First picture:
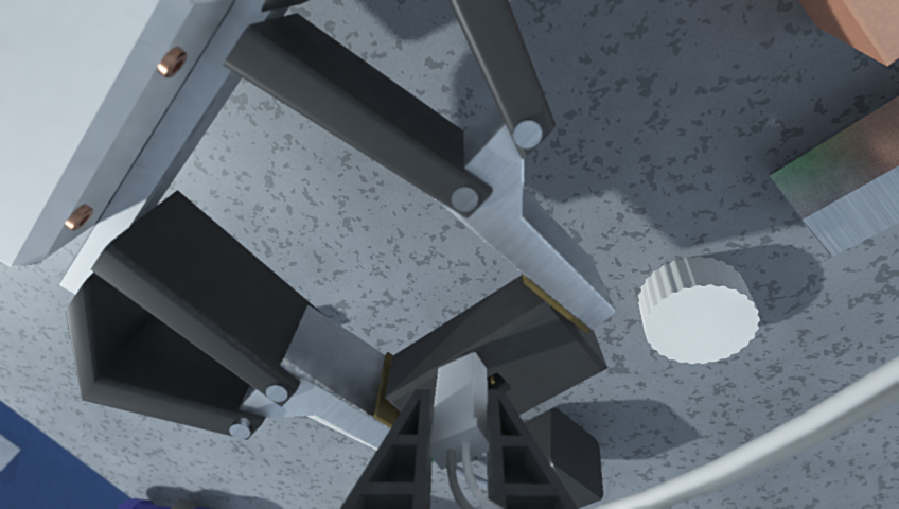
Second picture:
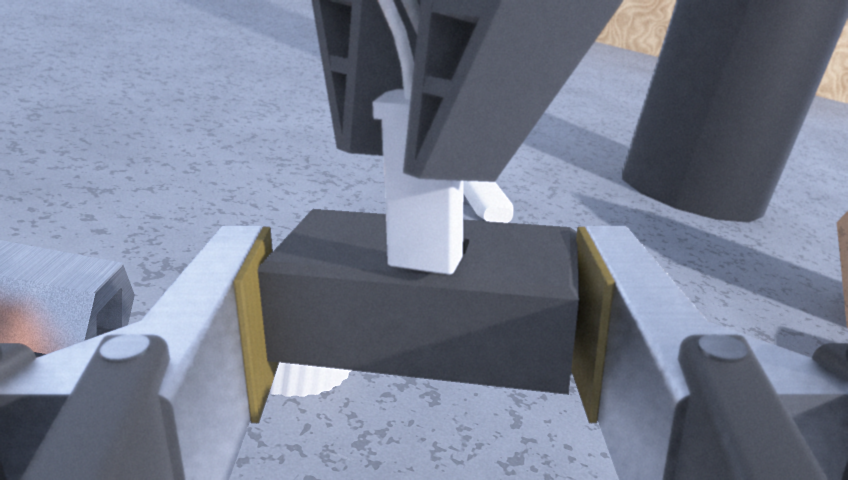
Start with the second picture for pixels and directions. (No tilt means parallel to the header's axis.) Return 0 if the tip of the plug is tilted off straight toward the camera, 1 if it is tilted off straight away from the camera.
1

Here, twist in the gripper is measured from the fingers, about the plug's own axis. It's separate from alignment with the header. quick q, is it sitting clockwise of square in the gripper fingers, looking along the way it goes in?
no

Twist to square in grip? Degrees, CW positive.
+30.3°

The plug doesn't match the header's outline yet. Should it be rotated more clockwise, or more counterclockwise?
It should be rotated more counterclockwise.

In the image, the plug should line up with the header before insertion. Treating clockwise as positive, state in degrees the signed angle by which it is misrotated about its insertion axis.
+6.8°

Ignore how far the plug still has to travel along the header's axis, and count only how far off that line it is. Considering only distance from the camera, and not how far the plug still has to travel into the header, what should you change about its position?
Move it farther from the camera

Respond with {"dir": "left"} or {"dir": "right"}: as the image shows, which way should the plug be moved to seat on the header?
{"dir": "right"}
